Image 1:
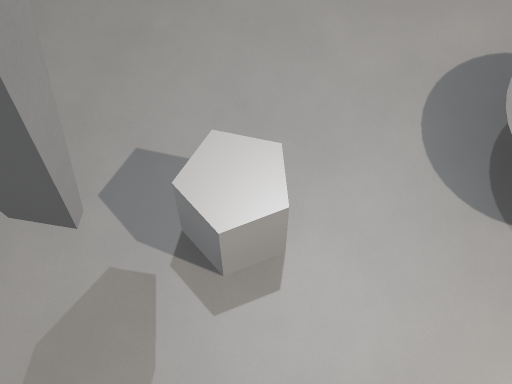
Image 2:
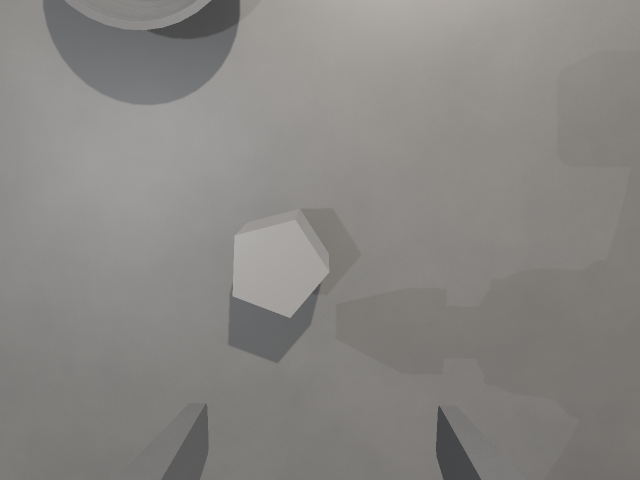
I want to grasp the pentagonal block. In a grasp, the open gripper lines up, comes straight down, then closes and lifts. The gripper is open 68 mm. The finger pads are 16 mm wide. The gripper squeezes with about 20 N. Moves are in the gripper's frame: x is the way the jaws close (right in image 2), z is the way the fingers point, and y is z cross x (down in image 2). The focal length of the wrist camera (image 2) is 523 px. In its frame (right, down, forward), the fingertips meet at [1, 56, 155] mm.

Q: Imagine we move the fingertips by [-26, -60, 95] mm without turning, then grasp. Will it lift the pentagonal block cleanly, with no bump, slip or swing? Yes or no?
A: No

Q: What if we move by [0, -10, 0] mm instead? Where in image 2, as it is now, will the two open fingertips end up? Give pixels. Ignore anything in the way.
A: [207, 396] and [438, 398]
